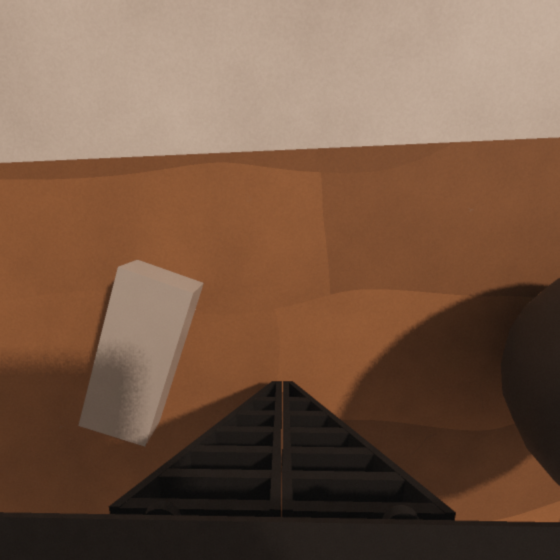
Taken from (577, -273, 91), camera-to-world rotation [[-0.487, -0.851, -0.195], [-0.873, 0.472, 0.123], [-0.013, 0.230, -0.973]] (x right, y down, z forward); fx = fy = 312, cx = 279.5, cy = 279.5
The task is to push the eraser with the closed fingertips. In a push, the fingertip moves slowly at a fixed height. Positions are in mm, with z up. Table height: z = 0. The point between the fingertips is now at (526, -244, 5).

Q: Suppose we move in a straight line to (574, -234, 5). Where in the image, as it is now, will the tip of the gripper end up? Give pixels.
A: (172, 285)

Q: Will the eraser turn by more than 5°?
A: Yes.

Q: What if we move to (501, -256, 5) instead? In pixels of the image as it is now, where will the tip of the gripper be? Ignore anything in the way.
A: (353, 444)

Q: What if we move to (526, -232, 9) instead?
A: (247, 424)

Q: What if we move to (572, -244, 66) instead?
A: (39, 417)
